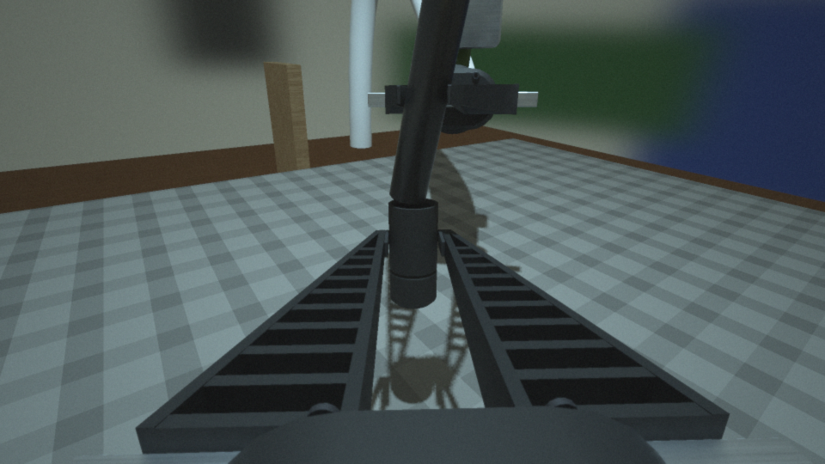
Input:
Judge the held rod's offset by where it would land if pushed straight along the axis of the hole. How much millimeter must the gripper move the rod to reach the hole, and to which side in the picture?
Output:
2.9 mm to the right
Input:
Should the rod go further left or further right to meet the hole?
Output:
right
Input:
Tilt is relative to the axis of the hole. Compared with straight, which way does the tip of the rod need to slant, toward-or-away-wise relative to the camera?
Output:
Toward the camera
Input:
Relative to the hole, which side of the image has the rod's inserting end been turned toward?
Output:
Left
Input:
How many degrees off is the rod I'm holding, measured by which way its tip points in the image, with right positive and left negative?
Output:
-10°
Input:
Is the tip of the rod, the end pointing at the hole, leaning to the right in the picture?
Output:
No
